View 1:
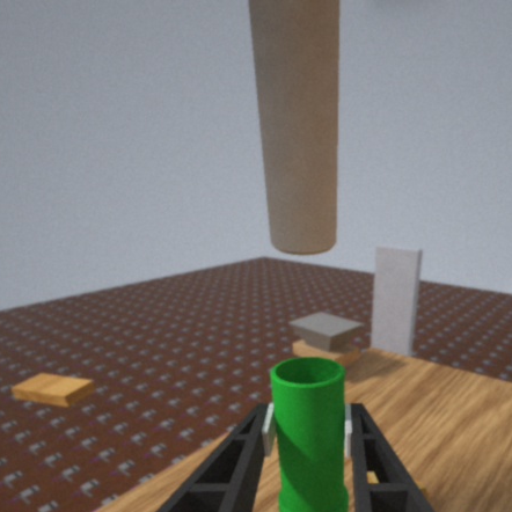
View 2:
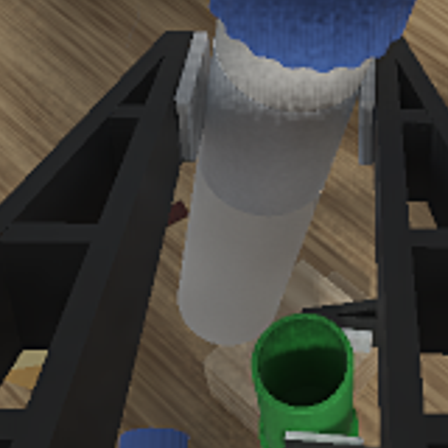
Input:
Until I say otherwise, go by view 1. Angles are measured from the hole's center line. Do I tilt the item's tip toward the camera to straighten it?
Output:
Yes.

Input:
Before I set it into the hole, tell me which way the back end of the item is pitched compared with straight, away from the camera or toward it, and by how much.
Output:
Toward the camera by 11°

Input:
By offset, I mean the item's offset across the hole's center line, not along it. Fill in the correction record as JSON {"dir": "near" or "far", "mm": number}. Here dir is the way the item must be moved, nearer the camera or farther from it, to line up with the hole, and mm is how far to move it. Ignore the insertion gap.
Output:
{"dir": "near", "mm": 11.5}

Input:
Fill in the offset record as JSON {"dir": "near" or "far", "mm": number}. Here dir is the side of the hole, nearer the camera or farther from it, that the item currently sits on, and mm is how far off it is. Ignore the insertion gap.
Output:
{"dir": "far", "mm": 11.5}

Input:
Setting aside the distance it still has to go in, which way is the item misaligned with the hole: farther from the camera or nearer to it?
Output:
Farther
